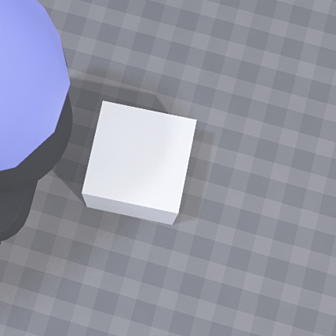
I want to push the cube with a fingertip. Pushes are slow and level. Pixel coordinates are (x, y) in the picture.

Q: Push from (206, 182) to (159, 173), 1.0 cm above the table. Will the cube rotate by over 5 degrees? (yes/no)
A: no
